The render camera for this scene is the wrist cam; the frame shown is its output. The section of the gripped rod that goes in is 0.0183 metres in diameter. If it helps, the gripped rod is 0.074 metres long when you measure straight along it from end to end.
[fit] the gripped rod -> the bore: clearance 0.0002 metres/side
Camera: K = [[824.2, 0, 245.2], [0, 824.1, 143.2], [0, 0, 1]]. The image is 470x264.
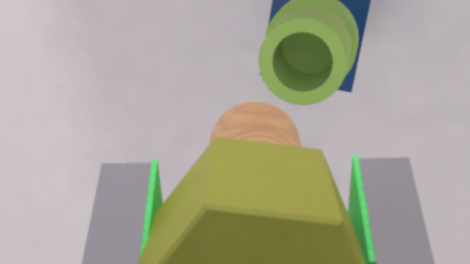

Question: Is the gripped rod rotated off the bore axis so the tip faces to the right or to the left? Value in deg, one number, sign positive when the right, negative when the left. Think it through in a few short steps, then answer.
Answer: Tip at (254, 143)
50 mm back along its center line: (256, 239)
If it were straight, that would be at (203, 243)
The difference has a component of 52.8 px to the right
At about 6.77 px/mm, that's 52.8 / 6.77 = 7.8 mm
Its back end leans asin(7.8 / 50) = 9° that way, so its tip points to the left
Answer: -9
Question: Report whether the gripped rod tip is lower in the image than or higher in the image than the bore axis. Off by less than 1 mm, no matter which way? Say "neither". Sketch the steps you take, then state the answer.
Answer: Tip at (254, 143), bore at (302, 62)
Gap along the axis ≈ 91.0 mm
Pushed straight in, it lands at (299, 56)
Its miss has a component of 5.7 px toward the top of the picture
Scale that way ≈ 3.2 px/mm
Offset = 5.7 / 3.2 = 1.8 mm
Answer: Higher
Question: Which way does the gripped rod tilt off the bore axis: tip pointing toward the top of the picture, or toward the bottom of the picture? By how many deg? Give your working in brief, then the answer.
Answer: Tip at (254, 143)
50 mm back along its center line: (256, 239)
If it were straight, that would be at (203, 243)
The difference has a component of 5.7 px toward the top of the picture
At about 6.31 px/mm, that's 5.7 / 6.31 = 0.9 mm
Its back end leans asin(0.9 / 50) = 1° that way, so its tip points toward the bottom of the picture
Answer: Down, 1 deg
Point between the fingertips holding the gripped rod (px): (255, 211)
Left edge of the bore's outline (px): (272, 61)
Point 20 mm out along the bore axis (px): (295, 76)
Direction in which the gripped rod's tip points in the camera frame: [0.00, -0.28, 0.96]
